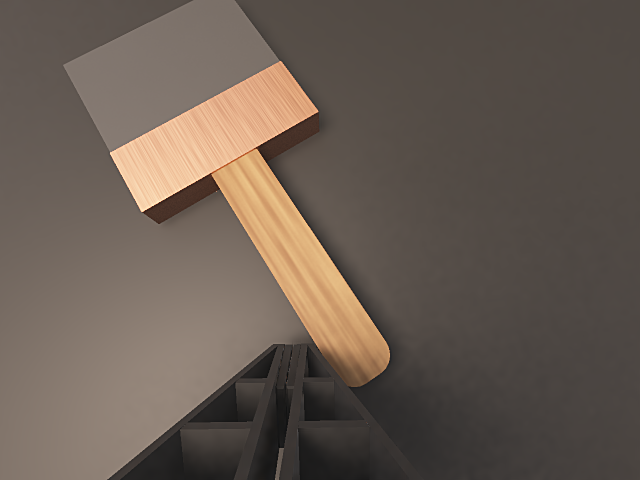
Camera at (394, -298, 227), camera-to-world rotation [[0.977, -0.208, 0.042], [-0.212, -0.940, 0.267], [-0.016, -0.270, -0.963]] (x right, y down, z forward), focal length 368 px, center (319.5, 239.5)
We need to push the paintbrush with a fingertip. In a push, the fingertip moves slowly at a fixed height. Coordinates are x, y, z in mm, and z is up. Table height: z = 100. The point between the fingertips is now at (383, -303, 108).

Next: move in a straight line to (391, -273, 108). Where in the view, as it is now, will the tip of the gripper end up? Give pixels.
(300, 268)

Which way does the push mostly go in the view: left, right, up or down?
up

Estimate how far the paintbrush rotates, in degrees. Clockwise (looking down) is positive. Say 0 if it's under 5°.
-12
